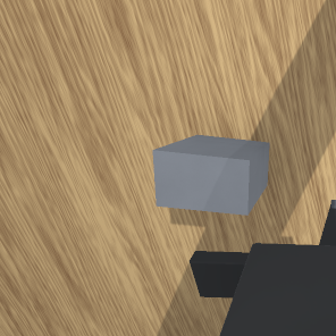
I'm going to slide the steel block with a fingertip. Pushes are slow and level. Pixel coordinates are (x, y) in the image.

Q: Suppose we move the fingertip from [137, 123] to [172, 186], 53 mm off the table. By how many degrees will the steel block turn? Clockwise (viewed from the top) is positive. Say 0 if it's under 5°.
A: -16
